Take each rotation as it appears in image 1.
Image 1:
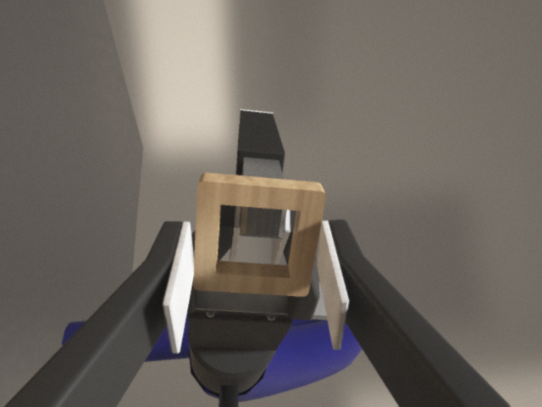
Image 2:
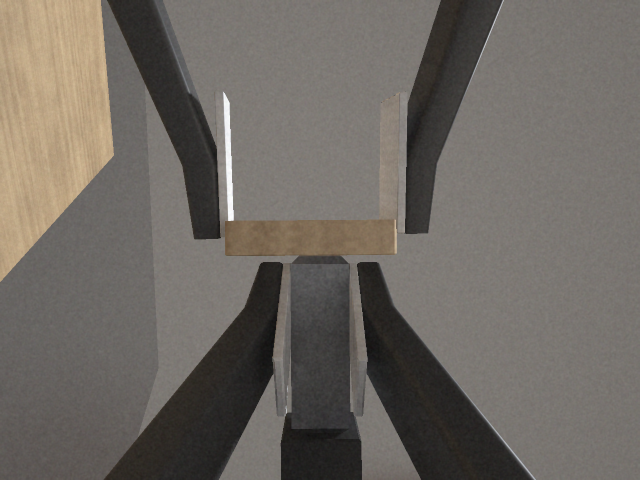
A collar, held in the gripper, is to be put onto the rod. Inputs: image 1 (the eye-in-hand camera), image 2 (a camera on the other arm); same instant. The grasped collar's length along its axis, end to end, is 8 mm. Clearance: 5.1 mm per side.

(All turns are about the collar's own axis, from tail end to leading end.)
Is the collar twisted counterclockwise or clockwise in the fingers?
Clockwise
